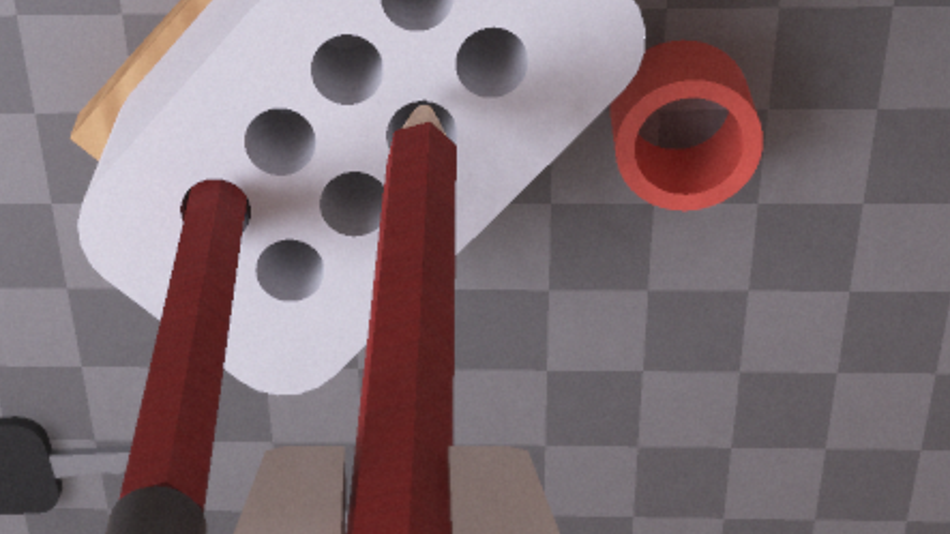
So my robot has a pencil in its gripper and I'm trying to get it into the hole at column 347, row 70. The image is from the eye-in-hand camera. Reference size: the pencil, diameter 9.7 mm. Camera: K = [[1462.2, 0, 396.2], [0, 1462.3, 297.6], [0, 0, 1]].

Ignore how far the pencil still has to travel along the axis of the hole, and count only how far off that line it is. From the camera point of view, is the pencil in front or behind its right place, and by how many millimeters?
Behind, 5.4 mm
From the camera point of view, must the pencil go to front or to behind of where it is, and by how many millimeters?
To front, 5.4 mm
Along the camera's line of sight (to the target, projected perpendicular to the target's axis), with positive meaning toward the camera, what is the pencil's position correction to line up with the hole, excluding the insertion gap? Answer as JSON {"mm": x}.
{"mm": 5.4}
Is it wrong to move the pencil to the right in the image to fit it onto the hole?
Yes
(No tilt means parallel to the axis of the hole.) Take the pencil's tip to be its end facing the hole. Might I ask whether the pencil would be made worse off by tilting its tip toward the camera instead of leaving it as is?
Yes
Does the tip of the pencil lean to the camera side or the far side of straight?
It leans to the camera side, by 3°.
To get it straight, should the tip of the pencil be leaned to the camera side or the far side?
Lean it 3° to the far side.
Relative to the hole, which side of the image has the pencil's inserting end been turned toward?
Right
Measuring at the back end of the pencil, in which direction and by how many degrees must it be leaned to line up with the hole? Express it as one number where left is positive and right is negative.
-5°
